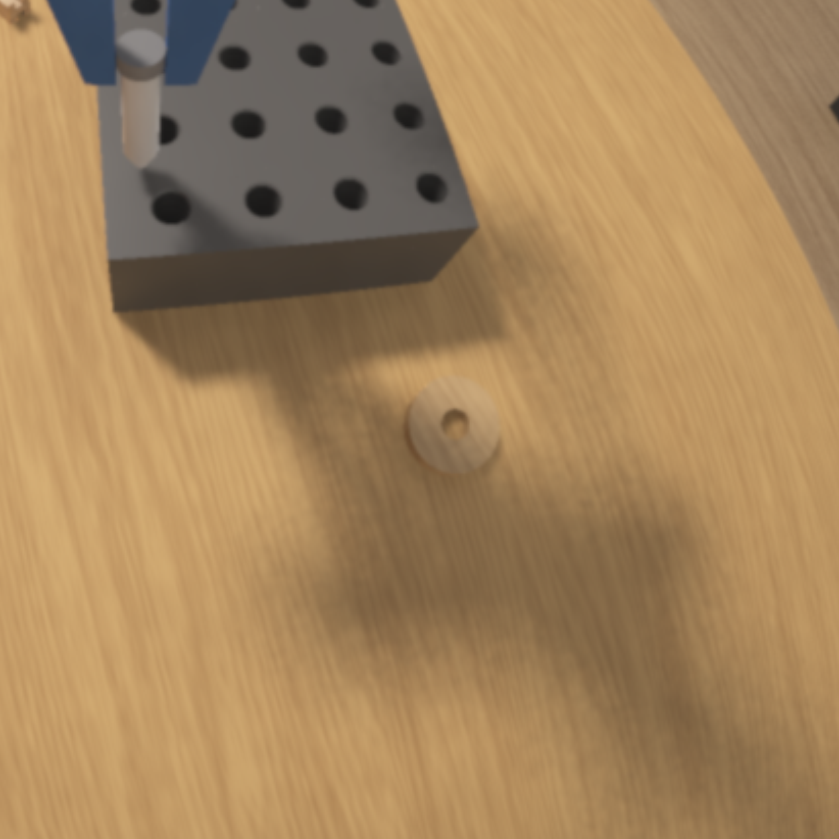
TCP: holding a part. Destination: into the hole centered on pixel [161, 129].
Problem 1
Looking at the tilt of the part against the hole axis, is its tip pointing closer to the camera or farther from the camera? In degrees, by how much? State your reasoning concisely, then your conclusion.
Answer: If it were straight, the part would be seen about 32° from end-on
It's seen about 32° from end-on
Its back end leans 32 - 32 = 0°
Answer: 0°
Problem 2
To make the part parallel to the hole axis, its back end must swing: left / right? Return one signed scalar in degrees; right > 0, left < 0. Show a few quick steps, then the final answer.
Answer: Tip at (140, 165)
50 mm back along its center line: (140, 67)
If it were straight, that would be at (140, 67)
The difference has a component of 0.1 px right
At about 3.67 px/mm, that's 0.1 / 3.67 = 0.0 mm
Its back end leans asin(0.0 / 50) = 0° that way
Answer: 0
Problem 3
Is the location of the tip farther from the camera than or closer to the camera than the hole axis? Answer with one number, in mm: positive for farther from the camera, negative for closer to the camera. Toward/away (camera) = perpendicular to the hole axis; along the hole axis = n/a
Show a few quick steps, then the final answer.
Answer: Tip at (140, 165), hole at (161, 129)
Gap along the axis ≈ 2.1 mm
Pushed straight in, it lands at (140, 168)
Its miss has a component of 39.7 px closer to the camera
Scale that way ≈ 2.46 px/mm
Offset = 39.7 / 2.46 = 16.1 mm
Answer: -16.1
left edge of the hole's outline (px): (144, 128)
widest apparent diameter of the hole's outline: 35 px
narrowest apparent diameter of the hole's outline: 29 px
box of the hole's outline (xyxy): [144, 115, 179, 143]
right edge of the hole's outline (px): (179, 129)
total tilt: 0°
